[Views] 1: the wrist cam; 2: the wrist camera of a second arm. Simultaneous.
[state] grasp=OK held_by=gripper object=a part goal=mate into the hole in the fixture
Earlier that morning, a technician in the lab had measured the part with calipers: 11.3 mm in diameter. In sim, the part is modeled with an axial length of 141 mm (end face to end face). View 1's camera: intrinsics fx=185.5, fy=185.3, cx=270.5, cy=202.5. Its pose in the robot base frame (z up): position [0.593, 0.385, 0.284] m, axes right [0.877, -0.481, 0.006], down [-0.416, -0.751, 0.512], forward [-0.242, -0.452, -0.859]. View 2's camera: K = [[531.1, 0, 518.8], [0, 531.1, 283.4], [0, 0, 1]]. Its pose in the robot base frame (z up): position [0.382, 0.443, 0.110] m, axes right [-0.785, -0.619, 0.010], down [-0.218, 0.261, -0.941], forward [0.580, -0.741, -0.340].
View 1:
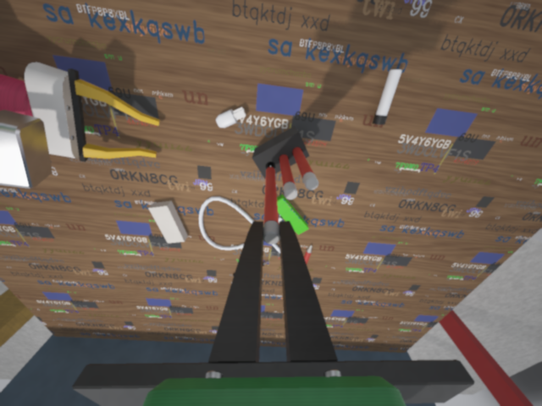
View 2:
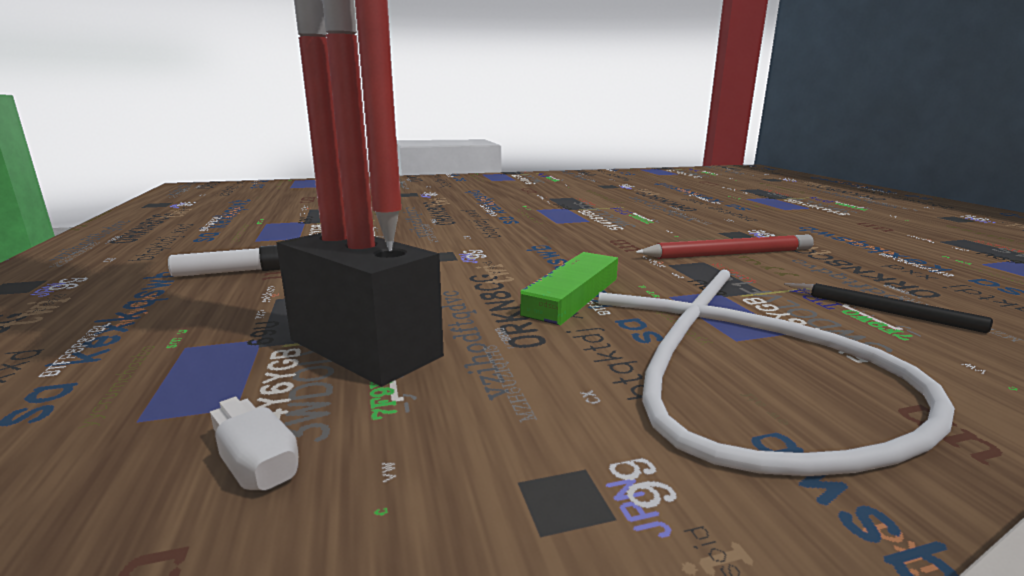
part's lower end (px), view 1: (270, 166)
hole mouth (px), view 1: (270, 166)
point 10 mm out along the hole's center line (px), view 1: (270, 168)
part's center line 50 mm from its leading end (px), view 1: (270, 182)
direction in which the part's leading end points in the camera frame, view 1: [-0.01, -0.51, 0.86]
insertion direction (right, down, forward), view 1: [-0.01, -0.51, 0.86]
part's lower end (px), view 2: (390, 250)
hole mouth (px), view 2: (390, 252)
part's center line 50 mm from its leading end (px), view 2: (380, 123)
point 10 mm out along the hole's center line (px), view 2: (388, 229)
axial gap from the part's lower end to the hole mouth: 1.1 mm
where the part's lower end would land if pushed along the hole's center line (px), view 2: (390, 253)
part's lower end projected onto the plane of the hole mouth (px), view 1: (270, 166)
